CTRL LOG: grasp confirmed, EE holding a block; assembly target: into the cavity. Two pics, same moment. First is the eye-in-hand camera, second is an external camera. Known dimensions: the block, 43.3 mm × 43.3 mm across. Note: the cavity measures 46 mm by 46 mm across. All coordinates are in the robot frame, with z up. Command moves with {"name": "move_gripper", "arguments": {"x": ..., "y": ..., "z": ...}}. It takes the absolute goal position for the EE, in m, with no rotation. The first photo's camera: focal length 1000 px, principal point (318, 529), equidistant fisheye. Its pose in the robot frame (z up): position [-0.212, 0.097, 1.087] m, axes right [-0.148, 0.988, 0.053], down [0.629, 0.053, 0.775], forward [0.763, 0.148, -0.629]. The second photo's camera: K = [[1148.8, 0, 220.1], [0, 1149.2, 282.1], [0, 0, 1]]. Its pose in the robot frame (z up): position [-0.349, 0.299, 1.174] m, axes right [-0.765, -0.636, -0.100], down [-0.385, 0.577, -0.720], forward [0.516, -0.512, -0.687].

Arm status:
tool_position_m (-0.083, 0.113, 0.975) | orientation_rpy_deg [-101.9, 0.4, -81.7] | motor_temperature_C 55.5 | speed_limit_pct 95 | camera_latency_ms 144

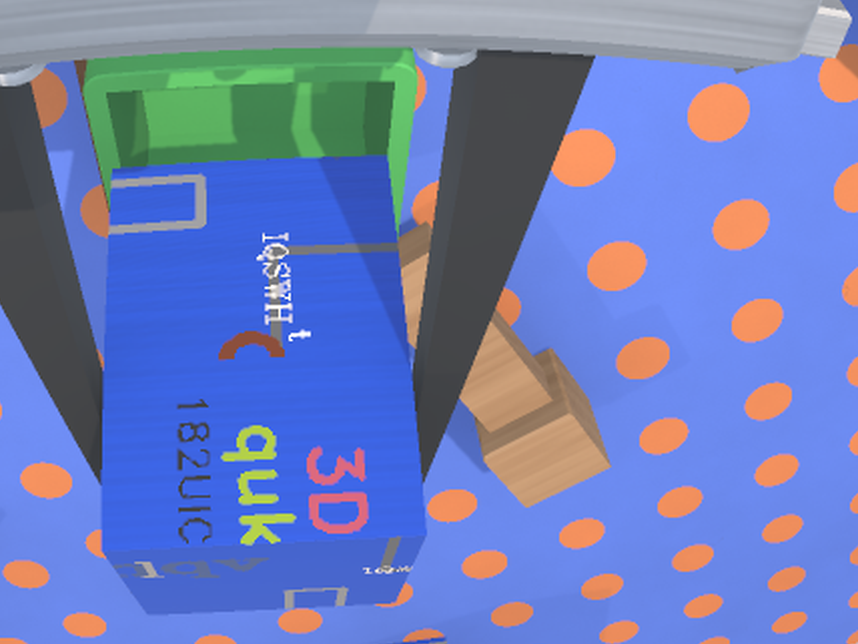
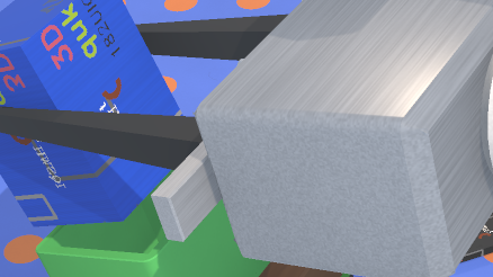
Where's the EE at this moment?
(-0.083, 0.113, 0.975)
